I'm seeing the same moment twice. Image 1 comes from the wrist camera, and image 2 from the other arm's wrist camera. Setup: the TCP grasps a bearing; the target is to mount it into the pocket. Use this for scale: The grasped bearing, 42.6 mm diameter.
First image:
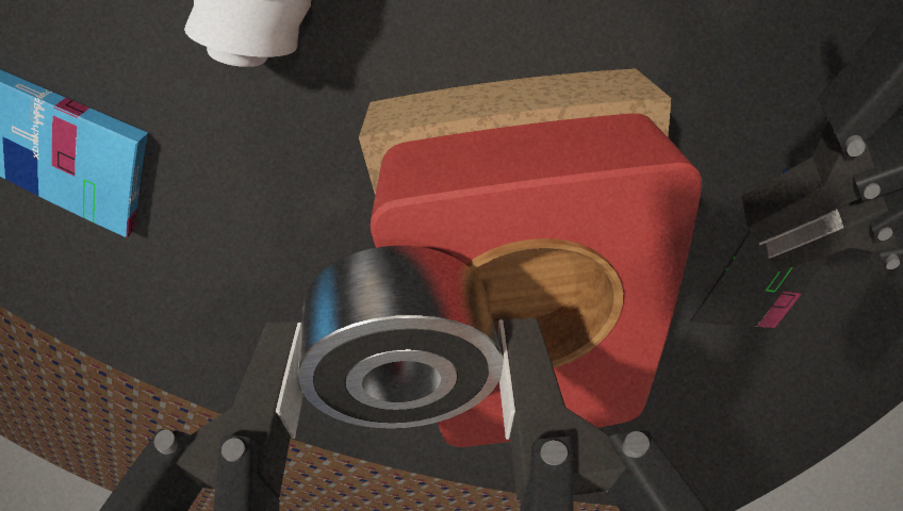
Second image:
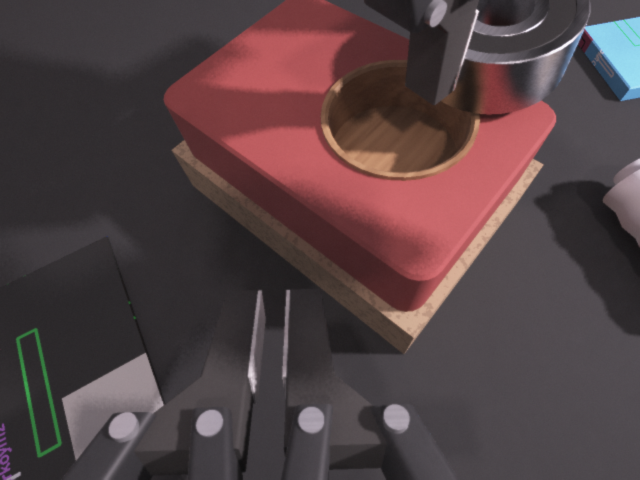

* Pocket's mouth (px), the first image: (531, 318)
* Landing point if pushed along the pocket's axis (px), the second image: (485, 70)
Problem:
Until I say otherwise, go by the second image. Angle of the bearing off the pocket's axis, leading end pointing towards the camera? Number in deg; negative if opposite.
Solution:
-3.7
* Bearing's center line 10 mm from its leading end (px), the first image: (398, 350)
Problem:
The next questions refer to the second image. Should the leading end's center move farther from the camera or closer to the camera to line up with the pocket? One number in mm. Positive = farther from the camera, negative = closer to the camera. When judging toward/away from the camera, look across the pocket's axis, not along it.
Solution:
-24.9
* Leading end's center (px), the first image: (395, 315)
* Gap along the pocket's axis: 3.4 mm
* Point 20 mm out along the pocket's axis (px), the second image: (406, 56)
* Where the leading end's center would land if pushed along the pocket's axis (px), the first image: (396, 304)
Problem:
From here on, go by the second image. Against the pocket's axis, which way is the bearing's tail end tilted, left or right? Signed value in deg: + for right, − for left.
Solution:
-5.7
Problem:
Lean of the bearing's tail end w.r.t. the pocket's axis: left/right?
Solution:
Left
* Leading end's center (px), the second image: (488, 61)
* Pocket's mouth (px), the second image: (398, 113)
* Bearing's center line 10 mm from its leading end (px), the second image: (495, 33)
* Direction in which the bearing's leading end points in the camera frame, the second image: [0.18, 0.43, 0.88]
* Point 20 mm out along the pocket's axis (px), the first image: (545, 384)
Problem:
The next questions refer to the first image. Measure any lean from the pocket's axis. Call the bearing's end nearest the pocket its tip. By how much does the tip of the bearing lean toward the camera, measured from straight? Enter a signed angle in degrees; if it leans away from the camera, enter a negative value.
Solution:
3.5°
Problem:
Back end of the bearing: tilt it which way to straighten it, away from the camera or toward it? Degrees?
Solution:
Toward the camera, 3.5°
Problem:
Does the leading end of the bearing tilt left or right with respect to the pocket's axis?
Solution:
Left
